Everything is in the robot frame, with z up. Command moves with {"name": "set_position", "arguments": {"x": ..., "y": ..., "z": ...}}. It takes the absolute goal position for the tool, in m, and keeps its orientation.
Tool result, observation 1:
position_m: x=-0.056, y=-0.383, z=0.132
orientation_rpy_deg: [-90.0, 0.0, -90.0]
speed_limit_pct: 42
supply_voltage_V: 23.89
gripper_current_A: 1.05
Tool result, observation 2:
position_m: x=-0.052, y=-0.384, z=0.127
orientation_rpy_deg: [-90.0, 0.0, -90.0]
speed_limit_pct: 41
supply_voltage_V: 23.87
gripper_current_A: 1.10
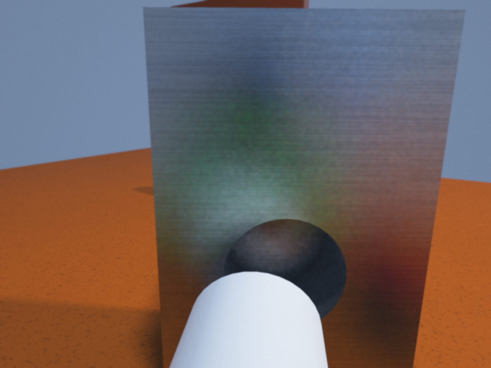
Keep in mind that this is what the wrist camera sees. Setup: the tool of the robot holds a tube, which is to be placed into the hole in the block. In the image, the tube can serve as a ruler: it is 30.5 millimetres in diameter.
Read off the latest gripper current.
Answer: 1.10 A
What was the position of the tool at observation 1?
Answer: x=-0.056, y=-0.383, z=0.132
